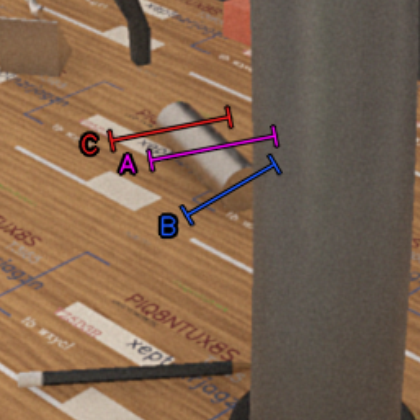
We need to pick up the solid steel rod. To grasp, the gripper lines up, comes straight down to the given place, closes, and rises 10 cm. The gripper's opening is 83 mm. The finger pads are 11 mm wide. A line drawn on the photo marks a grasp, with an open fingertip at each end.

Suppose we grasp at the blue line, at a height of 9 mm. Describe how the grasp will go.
It swings in the fingers, since they grip too far from its center of mass.
